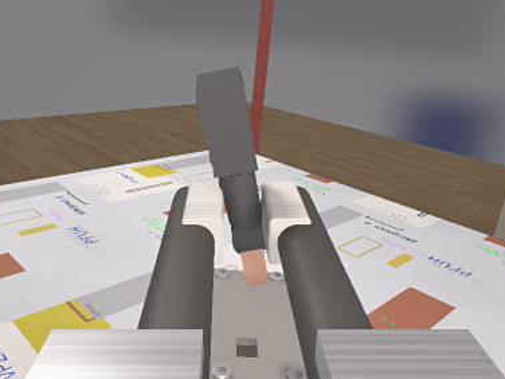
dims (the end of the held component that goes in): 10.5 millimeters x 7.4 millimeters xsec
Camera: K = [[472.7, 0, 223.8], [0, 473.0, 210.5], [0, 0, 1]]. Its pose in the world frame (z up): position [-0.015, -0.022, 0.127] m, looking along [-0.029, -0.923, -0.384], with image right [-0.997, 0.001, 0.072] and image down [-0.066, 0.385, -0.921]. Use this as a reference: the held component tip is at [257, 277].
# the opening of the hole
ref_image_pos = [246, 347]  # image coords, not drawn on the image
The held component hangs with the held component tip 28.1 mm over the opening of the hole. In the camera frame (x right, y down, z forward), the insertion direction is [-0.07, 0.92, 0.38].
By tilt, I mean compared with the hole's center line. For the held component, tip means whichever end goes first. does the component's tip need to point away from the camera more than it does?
no
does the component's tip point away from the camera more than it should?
yes
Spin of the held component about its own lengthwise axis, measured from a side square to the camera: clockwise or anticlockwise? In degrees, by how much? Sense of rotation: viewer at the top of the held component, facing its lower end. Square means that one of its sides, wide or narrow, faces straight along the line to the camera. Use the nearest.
clockwise, 2°
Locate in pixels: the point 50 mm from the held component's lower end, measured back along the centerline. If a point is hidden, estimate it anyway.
[231, 143]
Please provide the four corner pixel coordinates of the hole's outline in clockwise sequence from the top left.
[235, 337], [256, 338], [258, 357], [236, 356]
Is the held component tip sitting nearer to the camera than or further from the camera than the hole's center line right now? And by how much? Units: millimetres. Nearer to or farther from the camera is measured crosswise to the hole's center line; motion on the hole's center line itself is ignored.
further, 1.8 mm
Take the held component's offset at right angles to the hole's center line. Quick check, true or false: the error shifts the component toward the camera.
False
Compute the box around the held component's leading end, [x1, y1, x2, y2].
[248, 269, 266, 286]
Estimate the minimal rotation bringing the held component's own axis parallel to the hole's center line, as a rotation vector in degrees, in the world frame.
[8, -15, 0]
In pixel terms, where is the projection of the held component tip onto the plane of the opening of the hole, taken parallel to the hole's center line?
[249, 344]
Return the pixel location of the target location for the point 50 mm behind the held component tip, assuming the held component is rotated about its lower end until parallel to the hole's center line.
[273, 134]
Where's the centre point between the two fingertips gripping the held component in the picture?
[242, 200]
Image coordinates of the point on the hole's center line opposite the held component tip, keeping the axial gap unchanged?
[254, 280]
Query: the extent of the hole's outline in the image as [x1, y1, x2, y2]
[235, 337, 258, 357]
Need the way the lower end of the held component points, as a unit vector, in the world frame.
[-0.26, -0.13, -0.96]
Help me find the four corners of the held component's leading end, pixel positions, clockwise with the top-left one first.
[248, 272], [263, 269], [266, 283], [250, 286]
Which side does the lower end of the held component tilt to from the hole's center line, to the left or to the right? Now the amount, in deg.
right, 14°
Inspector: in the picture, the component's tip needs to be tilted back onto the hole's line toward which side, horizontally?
Left
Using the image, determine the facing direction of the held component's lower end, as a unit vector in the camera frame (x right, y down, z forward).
[0.19, 0.85, 0.49]
